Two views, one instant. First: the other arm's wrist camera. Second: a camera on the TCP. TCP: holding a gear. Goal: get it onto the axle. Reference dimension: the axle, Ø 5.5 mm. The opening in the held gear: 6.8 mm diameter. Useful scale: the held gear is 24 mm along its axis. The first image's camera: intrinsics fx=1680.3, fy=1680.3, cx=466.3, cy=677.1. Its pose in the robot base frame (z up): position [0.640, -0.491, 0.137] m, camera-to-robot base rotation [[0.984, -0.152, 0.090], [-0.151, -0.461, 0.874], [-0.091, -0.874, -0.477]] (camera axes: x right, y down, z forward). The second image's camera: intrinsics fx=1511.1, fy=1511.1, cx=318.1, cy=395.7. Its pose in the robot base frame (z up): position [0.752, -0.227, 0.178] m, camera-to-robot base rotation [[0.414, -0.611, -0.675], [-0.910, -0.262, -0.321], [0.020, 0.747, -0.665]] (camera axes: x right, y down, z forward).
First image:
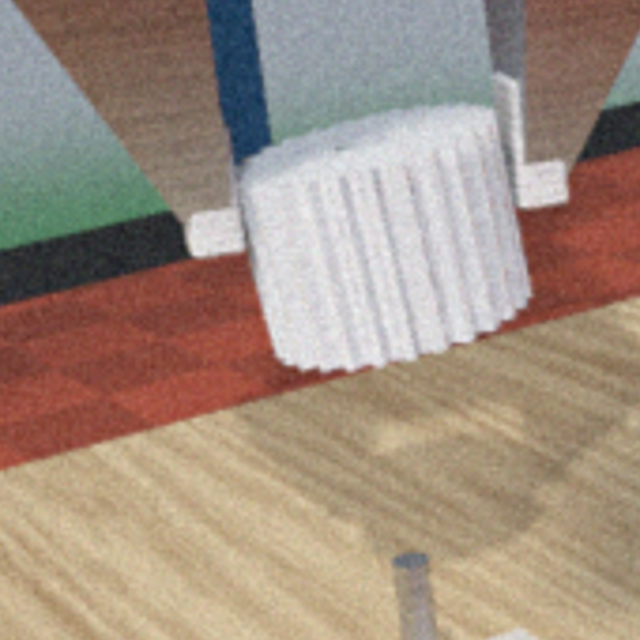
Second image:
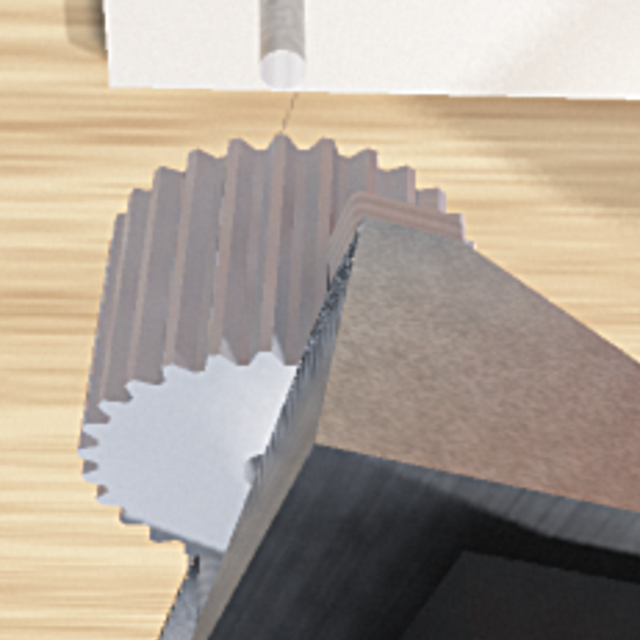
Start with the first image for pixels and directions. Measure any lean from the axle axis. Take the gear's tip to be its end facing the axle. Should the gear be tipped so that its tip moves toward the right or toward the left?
Its tip should move toward the left.
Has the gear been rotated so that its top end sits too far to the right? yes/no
no
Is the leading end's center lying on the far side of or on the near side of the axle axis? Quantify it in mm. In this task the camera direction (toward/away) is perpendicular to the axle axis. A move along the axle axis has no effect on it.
Far side, 0.5 mm
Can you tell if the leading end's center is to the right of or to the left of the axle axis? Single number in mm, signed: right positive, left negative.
2.8
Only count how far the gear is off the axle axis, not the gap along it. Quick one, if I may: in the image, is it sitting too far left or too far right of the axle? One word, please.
right
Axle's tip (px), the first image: (410, 560)
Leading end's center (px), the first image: (403, 320)
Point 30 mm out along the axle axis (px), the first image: (386, 360)
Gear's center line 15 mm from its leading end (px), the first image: (376, 210)
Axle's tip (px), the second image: (282, 70)
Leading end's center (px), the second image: (292, 265)
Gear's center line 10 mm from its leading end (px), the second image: (287, 348)
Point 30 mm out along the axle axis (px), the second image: (283, 250)
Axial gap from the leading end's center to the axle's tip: 35.1 mm
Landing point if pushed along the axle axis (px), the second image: (290, 50)
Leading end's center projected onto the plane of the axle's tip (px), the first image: (429, 556)
